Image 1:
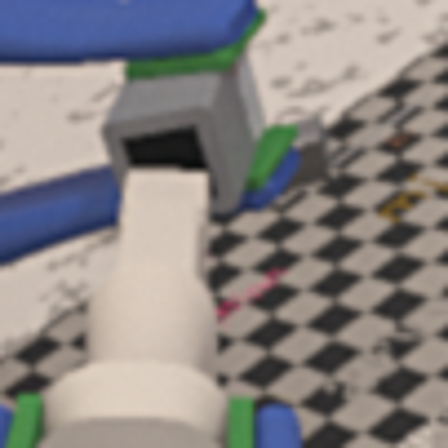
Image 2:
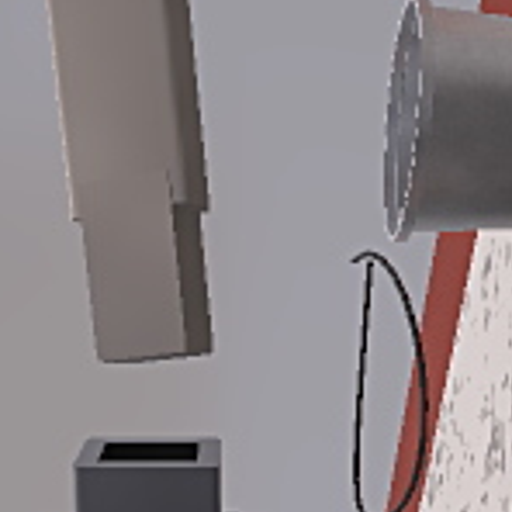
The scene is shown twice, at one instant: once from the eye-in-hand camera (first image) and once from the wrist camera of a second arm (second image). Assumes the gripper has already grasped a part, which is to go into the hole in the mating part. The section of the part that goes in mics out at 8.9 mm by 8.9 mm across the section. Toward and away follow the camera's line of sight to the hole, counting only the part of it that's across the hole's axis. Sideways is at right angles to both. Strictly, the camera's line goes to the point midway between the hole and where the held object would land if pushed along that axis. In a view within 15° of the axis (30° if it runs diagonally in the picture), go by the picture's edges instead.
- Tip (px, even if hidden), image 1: [168, 208]
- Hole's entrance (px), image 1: [169, 167]
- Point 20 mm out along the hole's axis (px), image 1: [133, 253]
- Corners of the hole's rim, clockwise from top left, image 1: [119, 138], [196, 124], [218, 196], [143, 209]
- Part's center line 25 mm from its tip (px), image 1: [158, 294]
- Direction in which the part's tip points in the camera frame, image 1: [0.02, -0.52, 0.85]
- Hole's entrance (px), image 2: [149, 451]
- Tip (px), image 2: [157, 358]
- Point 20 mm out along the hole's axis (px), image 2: [145, 241]
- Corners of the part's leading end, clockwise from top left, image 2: [100, 362], [184, 352], [211, 354], [131, 363]
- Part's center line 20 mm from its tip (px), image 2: [134, 145]
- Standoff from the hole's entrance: 8.9 mm
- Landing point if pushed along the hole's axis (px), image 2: [158, 448]
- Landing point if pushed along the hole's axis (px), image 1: [183, 171]
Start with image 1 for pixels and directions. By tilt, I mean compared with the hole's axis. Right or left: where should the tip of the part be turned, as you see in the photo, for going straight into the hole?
right
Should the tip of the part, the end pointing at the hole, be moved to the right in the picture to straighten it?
Yes
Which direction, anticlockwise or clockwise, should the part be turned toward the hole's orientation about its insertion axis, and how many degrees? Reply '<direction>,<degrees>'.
anticlockwise,15
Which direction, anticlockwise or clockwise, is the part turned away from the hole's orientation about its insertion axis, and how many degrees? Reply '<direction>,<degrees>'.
clockwise,15
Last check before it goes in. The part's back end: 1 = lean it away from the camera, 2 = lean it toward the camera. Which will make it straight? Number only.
1
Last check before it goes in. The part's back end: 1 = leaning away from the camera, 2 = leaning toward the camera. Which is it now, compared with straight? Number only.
2
